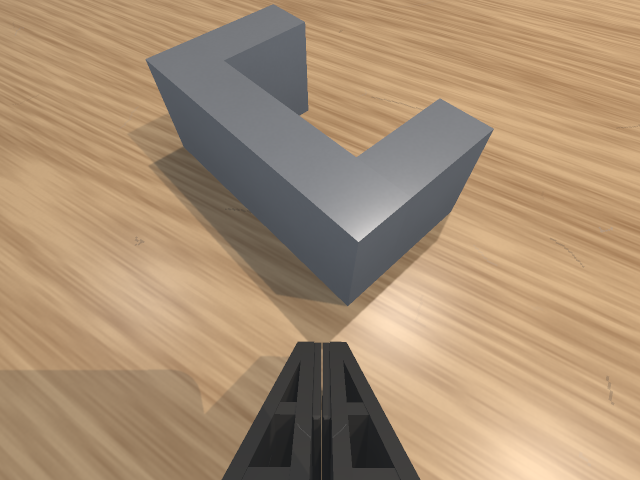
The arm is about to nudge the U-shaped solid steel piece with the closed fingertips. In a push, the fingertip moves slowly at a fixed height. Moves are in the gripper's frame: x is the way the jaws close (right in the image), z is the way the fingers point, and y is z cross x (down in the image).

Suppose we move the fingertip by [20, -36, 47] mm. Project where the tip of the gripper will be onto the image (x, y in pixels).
[390, 169]

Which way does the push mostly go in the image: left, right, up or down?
up

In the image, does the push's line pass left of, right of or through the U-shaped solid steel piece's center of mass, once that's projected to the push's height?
Right of it

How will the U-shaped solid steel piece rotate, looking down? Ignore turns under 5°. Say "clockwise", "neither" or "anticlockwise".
anticlockwise

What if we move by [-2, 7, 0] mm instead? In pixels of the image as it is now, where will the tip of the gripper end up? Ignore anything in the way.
[312, 399]

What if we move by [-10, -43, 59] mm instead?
[292, 142]
